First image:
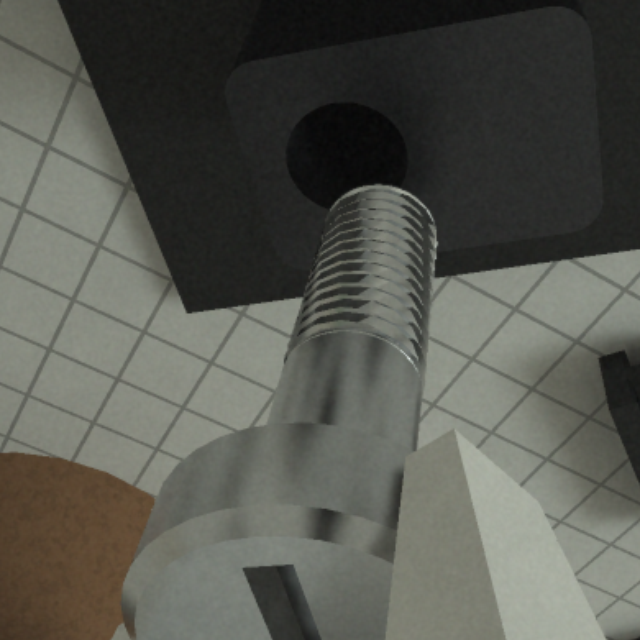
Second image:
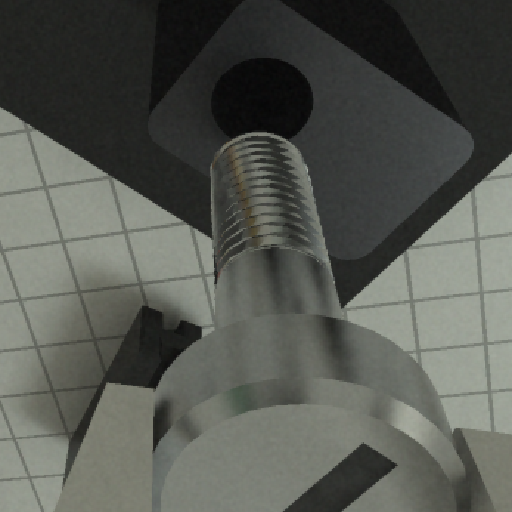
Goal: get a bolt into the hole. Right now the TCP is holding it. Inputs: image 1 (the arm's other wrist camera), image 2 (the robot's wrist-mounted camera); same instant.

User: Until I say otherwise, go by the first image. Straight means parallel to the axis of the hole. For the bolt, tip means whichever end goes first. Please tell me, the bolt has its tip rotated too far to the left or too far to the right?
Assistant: Too far to the right.
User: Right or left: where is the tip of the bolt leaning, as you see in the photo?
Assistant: right
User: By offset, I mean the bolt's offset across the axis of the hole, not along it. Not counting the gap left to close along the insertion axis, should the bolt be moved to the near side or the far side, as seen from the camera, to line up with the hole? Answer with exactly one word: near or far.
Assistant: near
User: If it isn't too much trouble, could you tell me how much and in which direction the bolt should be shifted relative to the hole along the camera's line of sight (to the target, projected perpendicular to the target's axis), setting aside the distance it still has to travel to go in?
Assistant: 6.8 mm toward the camera
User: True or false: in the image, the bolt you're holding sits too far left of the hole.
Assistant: False
